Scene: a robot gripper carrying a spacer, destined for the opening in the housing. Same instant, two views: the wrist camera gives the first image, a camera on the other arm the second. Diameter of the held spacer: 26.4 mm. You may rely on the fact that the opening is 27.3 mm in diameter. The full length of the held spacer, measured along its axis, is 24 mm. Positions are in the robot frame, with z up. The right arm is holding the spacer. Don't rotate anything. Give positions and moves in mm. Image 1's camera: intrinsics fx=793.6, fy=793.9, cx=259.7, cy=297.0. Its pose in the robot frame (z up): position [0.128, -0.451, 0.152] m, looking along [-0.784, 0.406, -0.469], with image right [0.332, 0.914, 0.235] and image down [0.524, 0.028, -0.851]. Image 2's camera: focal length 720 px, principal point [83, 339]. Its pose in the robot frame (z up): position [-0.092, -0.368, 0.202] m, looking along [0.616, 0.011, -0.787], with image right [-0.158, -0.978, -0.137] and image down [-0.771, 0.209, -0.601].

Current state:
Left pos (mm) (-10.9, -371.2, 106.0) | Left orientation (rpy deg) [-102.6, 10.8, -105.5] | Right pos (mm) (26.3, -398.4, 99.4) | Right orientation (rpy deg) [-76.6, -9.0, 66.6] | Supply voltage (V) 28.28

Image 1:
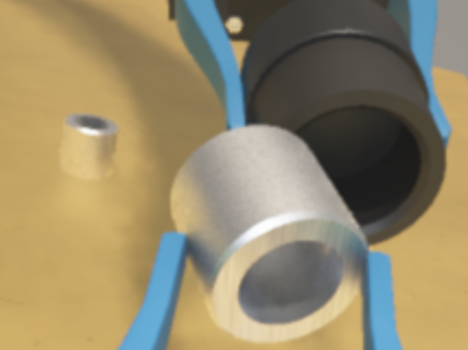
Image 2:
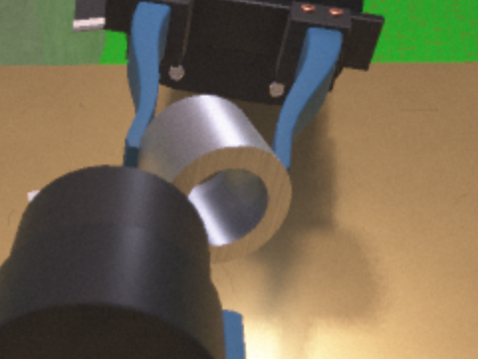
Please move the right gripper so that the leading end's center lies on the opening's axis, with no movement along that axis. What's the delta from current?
(4.8, 21.2, -0.7)
